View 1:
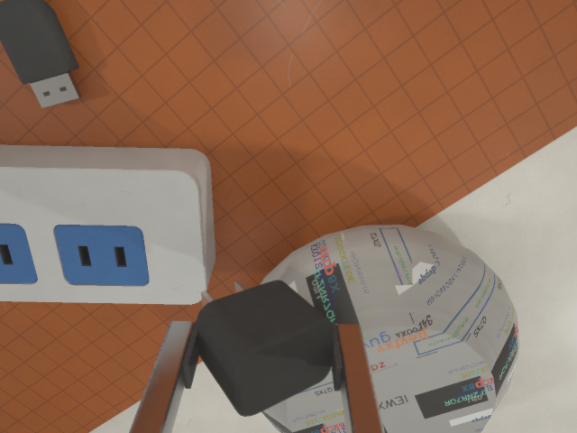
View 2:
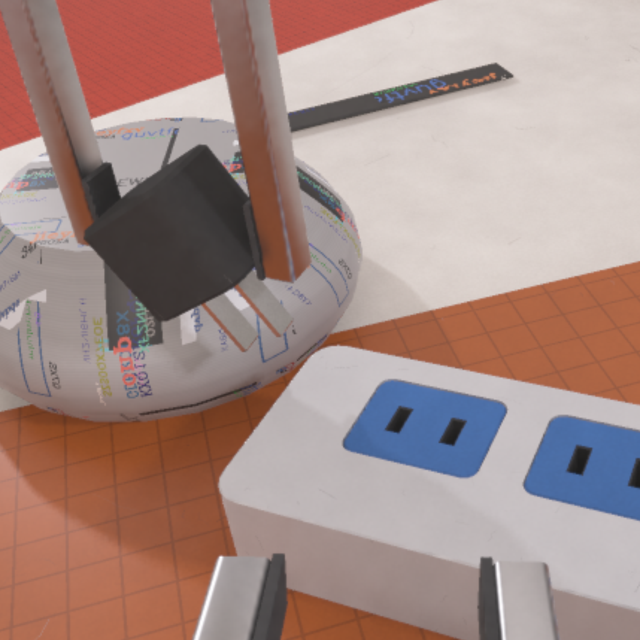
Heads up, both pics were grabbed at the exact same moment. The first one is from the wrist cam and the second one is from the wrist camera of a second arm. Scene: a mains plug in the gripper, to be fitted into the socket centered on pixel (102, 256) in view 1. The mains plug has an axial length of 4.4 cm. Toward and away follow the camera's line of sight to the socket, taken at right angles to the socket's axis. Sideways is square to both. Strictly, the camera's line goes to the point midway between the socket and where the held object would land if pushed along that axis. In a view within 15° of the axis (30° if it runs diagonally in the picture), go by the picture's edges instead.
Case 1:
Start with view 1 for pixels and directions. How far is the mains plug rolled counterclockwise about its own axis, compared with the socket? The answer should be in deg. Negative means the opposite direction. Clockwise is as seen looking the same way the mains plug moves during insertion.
0
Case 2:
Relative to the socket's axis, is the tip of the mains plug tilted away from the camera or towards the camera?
Away
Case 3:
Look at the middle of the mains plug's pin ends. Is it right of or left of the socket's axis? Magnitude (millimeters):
Right, 42.1 mm
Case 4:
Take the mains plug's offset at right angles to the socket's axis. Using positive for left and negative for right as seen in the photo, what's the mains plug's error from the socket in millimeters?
-42.1 mm
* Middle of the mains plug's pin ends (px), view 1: (220, 292)
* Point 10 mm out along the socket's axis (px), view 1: (91, 271)
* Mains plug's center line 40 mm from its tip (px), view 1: (281, 360)
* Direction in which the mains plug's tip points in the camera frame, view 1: [-0.55, -0.34, 0.77]
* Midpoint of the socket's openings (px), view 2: (425, 425)
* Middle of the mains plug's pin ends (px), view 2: (268, 336)
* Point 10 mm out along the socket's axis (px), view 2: (422, 390)
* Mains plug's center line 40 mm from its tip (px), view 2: (154, 202)
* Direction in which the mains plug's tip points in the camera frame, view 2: [0.57, 0.74, 0.35]
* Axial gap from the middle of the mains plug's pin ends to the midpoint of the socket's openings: 8.4 mm
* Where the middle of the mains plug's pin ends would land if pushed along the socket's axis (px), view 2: (274, 364)
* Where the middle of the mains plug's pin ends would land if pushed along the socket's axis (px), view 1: (223, 279)
